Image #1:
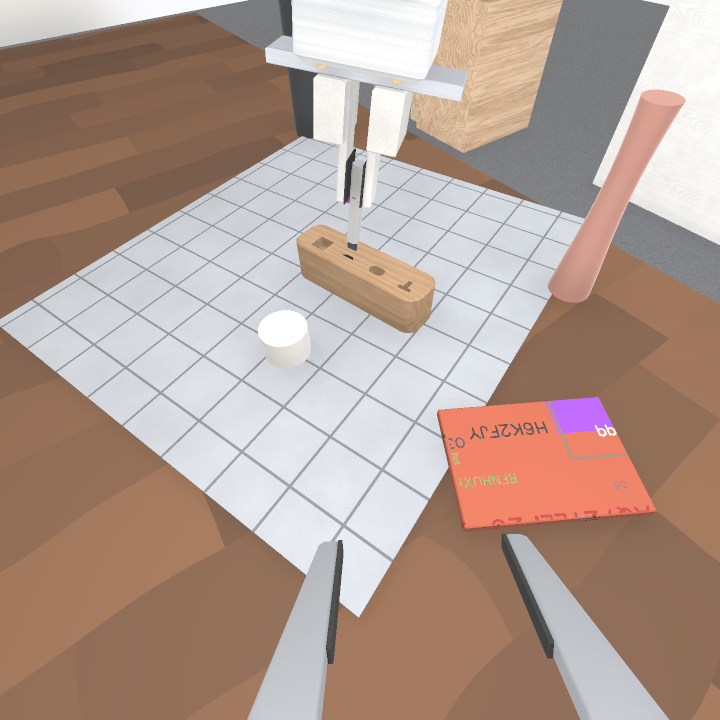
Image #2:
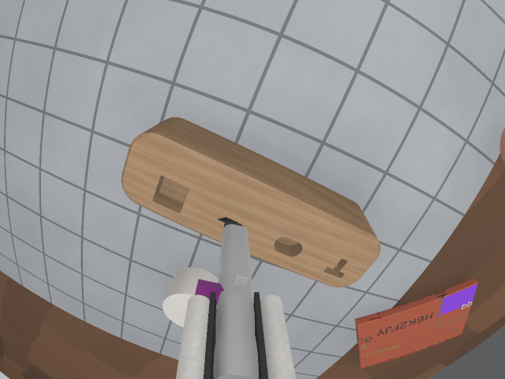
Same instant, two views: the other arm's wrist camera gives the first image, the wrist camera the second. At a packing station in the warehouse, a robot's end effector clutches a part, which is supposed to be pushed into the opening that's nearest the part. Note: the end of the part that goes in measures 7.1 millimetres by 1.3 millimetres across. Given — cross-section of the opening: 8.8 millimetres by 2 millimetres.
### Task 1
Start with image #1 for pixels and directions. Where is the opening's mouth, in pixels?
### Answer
(348, 256)

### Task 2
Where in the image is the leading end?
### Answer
(352, 248)

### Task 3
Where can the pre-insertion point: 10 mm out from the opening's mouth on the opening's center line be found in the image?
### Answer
(348, 244)

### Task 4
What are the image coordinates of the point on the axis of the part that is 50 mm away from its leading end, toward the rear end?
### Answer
(358, 176)

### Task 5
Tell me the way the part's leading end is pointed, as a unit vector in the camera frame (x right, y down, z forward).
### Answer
[-0.09, 0.61, 0.79]

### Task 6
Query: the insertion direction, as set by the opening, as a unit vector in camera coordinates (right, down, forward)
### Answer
[0.02, 0.62, 0.79]

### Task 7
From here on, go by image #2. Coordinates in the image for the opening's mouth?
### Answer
(230, 222)

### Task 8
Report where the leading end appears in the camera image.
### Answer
(234, 224)

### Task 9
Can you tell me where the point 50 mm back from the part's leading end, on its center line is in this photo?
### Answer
(235, 350)

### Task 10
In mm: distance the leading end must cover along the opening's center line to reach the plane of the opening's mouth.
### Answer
4.8 mm

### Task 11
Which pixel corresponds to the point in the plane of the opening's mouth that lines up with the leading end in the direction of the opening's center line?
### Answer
(236, 216)

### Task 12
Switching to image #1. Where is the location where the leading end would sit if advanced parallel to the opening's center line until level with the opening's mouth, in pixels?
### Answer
(352, 254)

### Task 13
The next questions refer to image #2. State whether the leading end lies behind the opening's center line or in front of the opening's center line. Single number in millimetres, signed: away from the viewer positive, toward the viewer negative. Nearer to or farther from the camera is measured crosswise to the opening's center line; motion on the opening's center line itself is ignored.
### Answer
-2.7

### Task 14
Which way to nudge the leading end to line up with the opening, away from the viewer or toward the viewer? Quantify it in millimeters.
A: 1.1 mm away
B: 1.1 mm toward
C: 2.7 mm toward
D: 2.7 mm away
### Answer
D

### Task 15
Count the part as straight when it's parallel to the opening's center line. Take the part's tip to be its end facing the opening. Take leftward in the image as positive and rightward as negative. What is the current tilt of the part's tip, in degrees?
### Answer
5.8°

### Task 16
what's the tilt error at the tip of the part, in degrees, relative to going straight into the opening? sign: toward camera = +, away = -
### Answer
-2.5°

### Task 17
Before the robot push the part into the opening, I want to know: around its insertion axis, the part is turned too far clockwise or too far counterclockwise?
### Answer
Too far counterclockwise

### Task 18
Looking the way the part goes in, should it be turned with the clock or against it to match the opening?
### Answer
With it

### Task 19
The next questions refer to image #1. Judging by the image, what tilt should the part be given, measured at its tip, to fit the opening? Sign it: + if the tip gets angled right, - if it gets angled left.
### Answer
6.3°
